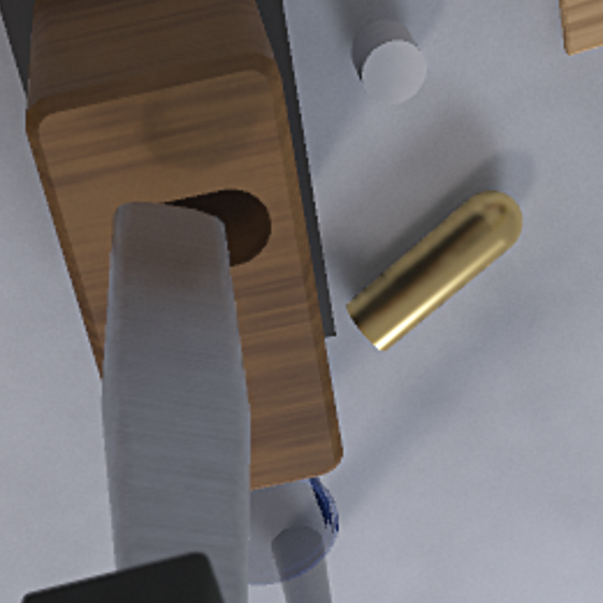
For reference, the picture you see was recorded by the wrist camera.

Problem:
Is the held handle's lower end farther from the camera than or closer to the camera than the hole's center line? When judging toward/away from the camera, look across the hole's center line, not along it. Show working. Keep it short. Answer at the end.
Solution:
Leading end at (168, 215), hole at (193, 236)
Gap along the axis ≈ 6.5 mm
Pushed straight in, it lands at (166, 194)
Its miss has a component of 44.8 px closer to the camera
Scale that way ≈ 6.21 px/mm
Offset = 44.8 / 6.21 = 7.2 mm
Answer: closer
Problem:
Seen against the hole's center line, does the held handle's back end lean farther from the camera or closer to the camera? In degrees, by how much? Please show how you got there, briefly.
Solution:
If it were straight, the held handle would be seen about 27° from end-on
It's seen about 21° from end-on
Its back end leans 27 - 21 = 6° closer to the camera, so its leading end points farther from the camera
Answer: closer, 6 deg
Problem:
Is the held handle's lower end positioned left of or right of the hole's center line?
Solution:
left
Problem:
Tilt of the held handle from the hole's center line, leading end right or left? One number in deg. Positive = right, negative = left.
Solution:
2
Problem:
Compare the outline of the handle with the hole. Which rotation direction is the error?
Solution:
Clockwise
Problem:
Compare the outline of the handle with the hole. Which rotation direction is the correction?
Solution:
Counterclockwise
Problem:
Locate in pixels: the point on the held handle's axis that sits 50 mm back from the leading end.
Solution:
(175, 385)
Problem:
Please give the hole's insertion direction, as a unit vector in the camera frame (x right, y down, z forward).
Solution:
[-0.09, -0.61, 0.79]
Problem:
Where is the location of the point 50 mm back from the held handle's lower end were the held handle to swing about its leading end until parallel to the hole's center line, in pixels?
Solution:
(195, 424)
